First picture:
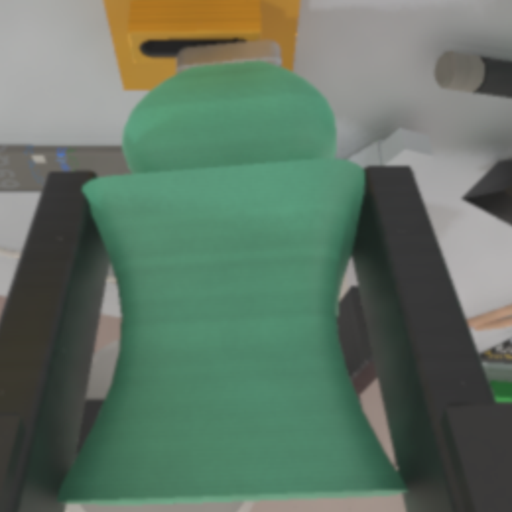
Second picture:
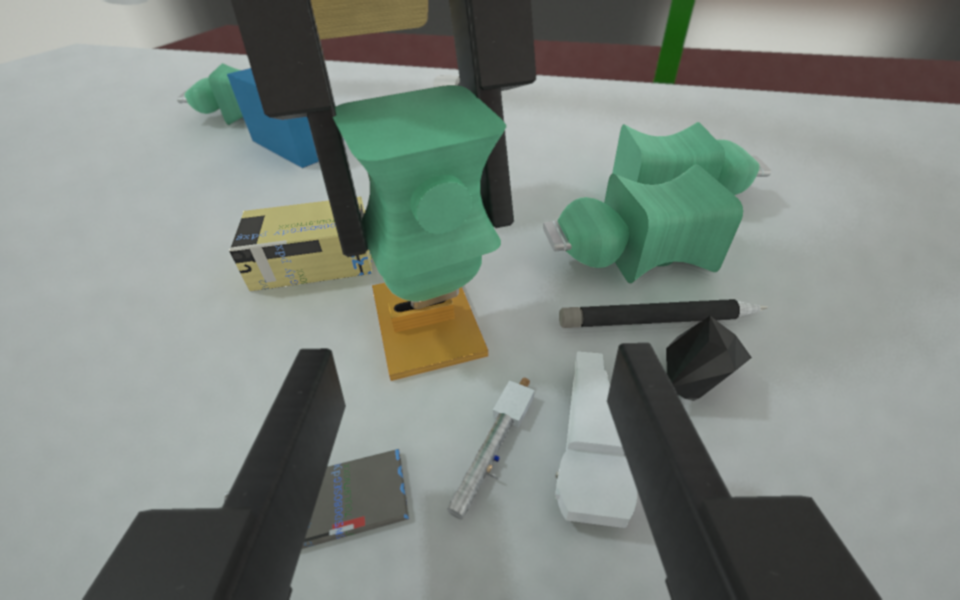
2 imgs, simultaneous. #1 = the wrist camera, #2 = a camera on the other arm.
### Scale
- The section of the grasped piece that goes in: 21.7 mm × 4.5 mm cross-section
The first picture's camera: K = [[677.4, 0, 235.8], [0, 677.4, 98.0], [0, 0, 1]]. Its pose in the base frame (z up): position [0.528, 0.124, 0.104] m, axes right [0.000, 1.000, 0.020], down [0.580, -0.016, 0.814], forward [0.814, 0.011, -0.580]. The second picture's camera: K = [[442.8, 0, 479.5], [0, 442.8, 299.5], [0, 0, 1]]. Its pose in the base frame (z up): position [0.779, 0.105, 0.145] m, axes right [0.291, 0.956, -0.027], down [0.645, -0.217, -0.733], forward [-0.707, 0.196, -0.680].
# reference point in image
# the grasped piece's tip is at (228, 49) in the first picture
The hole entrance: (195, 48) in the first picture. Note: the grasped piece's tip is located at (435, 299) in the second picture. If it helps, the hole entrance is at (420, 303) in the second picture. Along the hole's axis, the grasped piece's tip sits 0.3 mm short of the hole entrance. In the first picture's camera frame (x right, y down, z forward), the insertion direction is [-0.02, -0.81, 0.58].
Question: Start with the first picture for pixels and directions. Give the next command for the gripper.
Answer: Swing the grasped piece's back end 4 degrees toward the camera, pivoting on its tip. Twist it 8 degrees clockwise, as seen from its back end. Move the grasped piece 6.8 mm left. Then push it straight in.
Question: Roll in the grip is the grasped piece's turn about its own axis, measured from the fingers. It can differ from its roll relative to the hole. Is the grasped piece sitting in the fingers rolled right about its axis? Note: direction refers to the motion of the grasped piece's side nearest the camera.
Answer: No
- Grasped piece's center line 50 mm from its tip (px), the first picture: (234, 289)
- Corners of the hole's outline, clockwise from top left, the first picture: (142, 41), (247, 39), (247, 54), (144, 56)
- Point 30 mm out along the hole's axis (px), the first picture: (193, 175)
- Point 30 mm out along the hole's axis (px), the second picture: (411, 247)
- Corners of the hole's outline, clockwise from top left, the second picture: (394, 305), (443, 294), (445, 301), (396, 312)
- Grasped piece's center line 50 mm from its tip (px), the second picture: (425, 202)
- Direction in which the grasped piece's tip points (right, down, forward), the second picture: [0.00, 0.69, 0.72]
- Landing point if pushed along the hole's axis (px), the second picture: (435, 300)
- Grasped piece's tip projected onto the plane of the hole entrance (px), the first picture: (228, 48)
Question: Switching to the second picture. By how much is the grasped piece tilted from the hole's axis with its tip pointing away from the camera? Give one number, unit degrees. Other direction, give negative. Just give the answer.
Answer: 4
